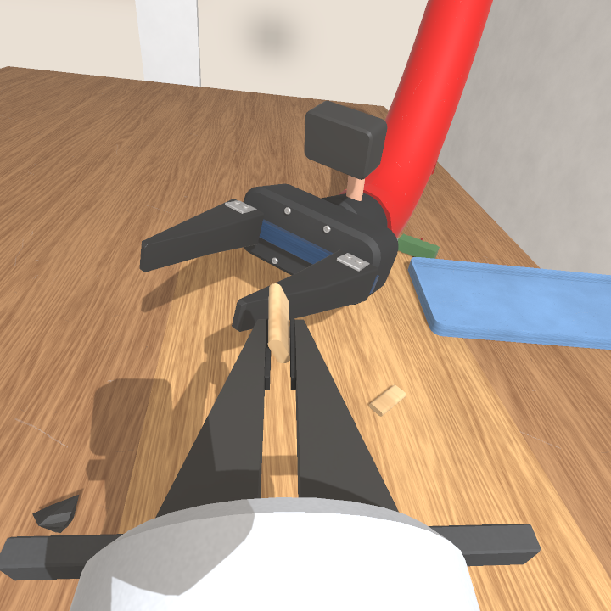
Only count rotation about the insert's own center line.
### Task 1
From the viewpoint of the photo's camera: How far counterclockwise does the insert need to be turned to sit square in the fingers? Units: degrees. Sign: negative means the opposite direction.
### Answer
-22
